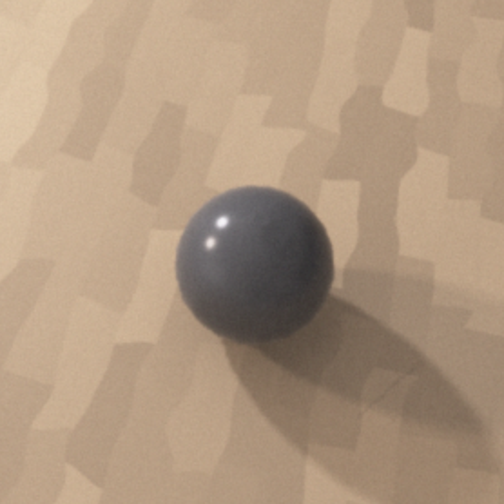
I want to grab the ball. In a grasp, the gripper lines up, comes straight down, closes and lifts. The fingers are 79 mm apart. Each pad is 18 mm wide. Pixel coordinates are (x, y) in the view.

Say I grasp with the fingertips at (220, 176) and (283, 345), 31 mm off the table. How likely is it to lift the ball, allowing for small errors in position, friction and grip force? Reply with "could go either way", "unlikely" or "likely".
likely
